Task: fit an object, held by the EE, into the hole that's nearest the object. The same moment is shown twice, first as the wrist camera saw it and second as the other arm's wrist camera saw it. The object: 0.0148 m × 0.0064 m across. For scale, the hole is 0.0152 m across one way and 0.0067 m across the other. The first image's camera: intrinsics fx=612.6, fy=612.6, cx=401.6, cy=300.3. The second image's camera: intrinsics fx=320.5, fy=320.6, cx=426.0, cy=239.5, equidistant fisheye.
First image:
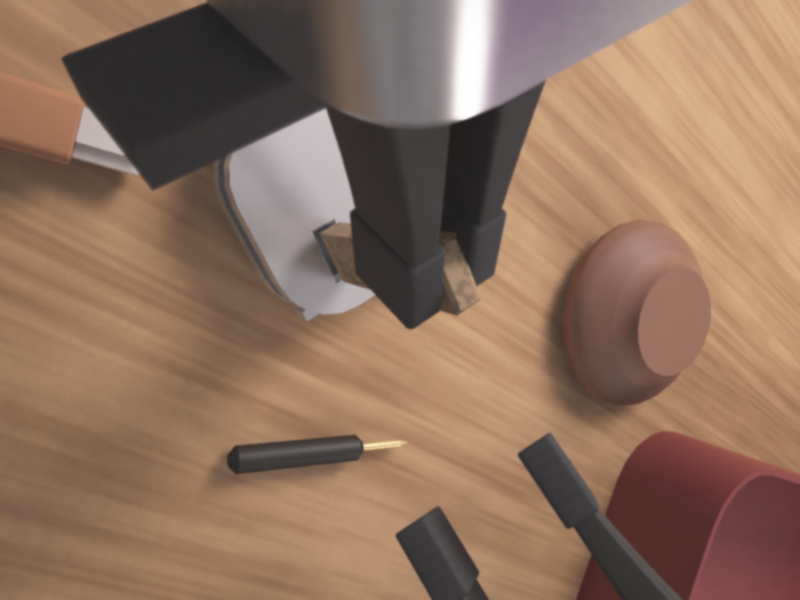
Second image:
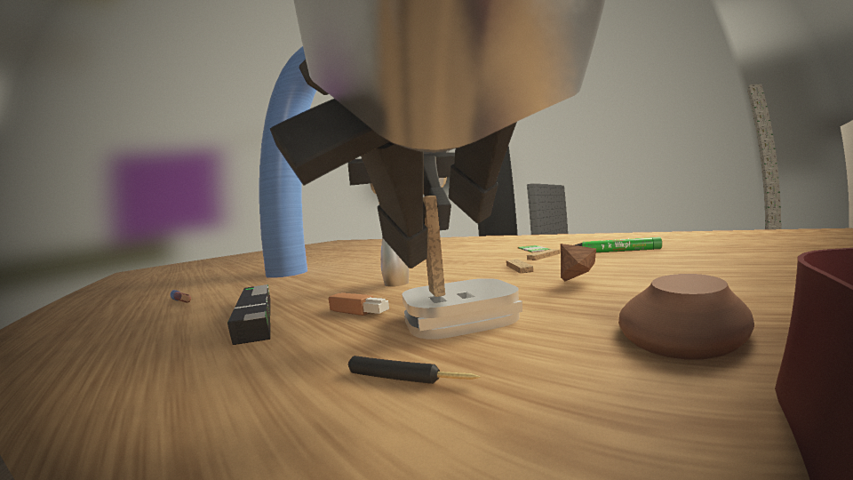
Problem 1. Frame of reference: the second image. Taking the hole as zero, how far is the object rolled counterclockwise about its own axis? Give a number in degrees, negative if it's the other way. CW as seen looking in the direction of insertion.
0
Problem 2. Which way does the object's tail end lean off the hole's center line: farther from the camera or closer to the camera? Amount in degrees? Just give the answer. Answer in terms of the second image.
0 deg
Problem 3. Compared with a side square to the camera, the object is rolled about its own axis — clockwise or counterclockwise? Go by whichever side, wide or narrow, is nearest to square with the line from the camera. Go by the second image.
Counterclockwise
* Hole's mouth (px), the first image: [335, 251]
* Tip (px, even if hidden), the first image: [340, 252]
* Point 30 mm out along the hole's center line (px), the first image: [385, 261]
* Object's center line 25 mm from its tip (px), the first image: [382, 260]
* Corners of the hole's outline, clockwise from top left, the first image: [312, 232], [333, 220], [356, 269], [336, 281]
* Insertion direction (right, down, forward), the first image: [-0.49, -0.15, 0.86]
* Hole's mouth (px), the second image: [437, 299]
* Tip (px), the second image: [437, 294]
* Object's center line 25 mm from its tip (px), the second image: [433, 251]
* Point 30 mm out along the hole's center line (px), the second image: [432, 248]
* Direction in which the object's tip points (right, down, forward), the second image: [0.10, 0.99, 0.07]
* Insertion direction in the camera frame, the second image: [0.10, 0.99, 0.07]
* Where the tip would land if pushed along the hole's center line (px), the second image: [437, 299]
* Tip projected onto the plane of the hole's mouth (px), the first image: [335, 251]
